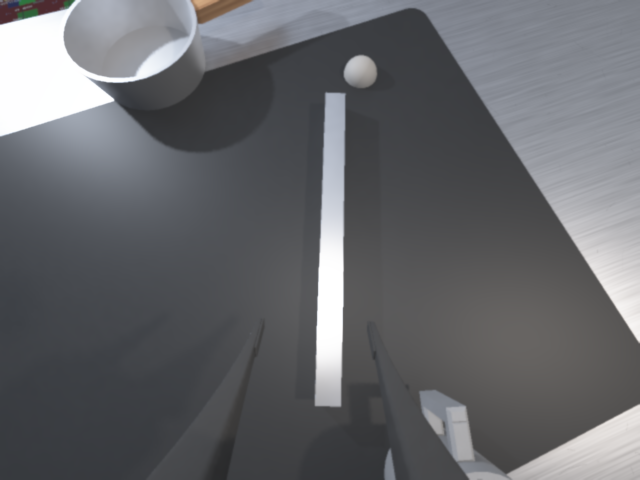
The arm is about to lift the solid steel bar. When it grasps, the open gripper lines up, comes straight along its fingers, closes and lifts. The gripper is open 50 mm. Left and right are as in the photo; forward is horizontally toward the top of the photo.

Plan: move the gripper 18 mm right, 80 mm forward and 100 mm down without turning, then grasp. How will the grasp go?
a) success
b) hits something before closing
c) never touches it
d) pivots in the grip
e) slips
a

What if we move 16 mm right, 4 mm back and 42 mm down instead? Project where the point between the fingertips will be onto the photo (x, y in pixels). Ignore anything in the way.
(341, 330)

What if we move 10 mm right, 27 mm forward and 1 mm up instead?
(336, 268)

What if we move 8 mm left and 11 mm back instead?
(299, 348)

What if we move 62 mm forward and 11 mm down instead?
(316, 212)

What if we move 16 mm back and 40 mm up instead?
(315, 370)

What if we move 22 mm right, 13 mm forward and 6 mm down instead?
(358, 297)

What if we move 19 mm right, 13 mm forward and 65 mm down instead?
(343, 305)

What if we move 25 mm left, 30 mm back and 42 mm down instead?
(274, 375)
